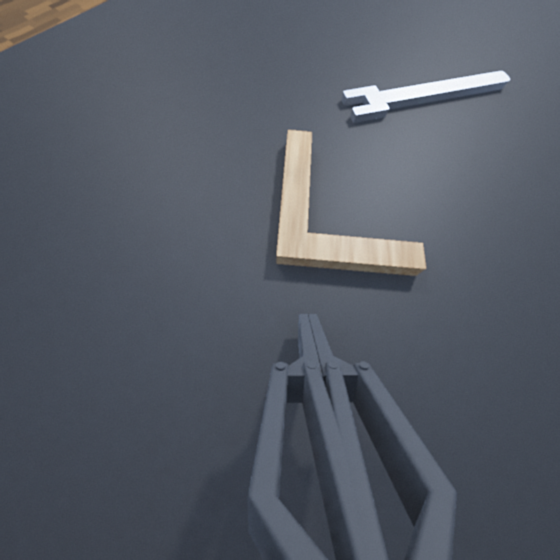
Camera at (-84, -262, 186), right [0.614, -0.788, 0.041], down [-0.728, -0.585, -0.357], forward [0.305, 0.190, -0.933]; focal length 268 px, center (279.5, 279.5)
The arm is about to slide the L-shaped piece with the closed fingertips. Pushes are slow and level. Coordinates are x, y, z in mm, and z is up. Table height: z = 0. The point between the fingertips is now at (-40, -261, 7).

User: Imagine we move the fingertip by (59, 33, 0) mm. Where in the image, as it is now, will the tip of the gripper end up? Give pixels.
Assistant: (317, 238)

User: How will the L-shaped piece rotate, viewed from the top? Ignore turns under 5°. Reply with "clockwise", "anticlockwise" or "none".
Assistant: none

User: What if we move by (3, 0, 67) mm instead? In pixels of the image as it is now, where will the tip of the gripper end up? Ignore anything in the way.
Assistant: (331, 290)
